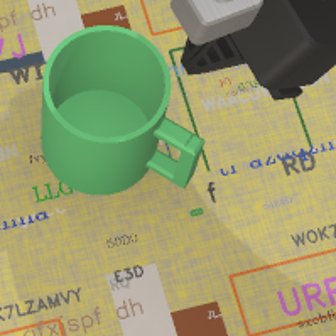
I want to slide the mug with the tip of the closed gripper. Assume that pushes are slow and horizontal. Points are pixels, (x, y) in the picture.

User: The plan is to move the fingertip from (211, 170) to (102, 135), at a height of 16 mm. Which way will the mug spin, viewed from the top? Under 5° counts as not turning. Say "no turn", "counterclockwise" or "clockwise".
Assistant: no turn
